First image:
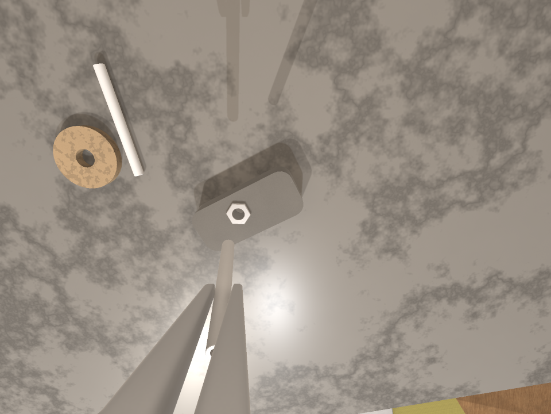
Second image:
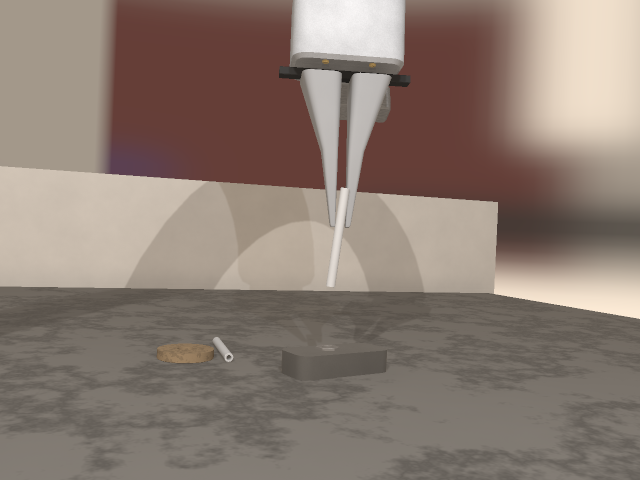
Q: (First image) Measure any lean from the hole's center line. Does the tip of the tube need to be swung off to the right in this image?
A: Yes.
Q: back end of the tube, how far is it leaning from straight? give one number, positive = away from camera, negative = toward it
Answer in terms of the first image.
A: -2°
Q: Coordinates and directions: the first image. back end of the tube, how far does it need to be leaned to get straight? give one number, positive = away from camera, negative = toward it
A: +2°
